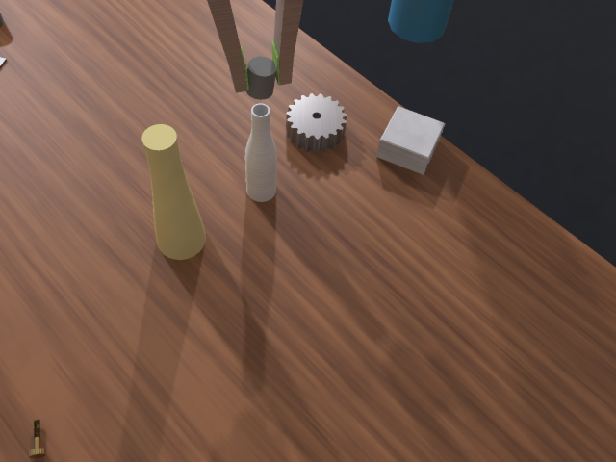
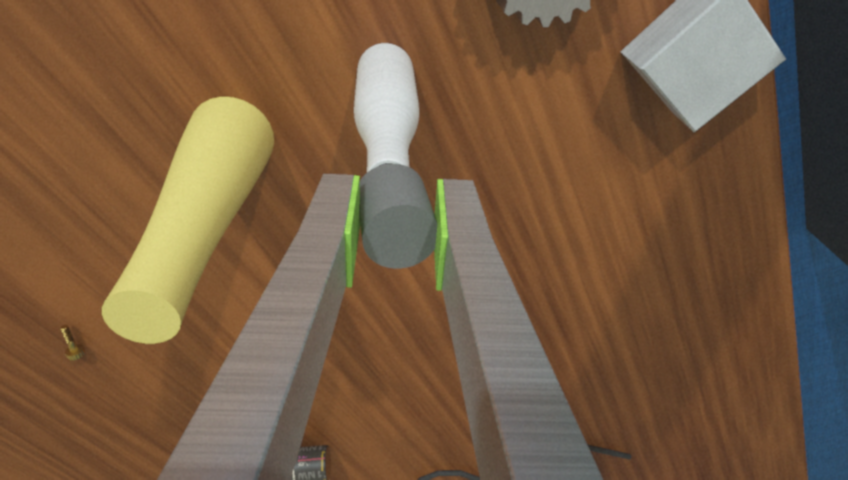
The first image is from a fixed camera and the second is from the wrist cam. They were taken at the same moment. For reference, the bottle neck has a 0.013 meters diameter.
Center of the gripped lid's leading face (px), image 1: [259, 90]
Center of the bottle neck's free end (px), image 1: [260, 110]
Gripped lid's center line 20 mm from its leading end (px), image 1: [262, 67]
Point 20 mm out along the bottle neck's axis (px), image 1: [260, 89]
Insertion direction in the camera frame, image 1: [-0.06, 0.53, 0.84]
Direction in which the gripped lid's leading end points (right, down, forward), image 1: [-0.16, 0.56, 0.81]
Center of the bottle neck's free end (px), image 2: [388, 178]
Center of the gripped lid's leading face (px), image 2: [390, 193]
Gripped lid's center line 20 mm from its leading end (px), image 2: [400, 235]
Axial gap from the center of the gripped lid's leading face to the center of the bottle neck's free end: 15 mm
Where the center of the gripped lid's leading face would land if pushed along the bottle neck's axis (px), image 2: [389, 166]
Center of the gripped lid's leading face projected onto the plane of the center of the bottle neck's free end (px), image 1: [259, 105]
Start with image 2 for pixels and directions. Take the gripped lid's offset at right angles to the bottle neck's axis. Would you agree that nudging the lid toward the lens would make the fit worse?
Yes
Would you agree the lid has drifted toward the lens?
Yes
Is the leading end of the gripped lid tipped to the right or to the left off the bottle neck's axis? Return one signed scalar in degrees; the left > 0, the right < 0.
6
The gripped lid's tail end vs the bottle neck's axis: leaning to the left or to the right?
Right
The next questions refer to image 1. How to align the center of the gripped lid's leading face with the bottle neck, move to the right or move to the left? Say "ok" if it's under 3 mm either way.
ok
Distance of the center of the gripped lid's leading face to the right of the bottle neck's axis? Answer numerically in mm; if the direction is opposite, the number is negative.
-1
